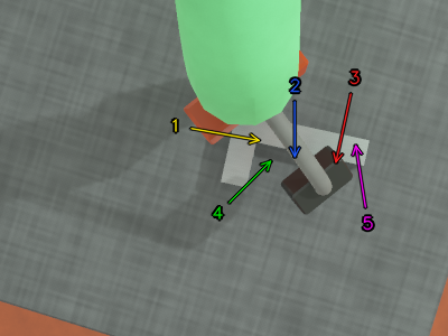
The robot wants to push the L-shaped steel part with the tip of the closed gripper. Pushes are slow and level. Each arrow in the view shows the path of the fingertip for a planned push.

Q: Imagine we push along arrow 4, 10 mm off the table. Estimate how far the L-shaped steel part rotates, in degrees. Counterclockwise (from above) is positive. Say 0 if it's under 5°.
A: 0
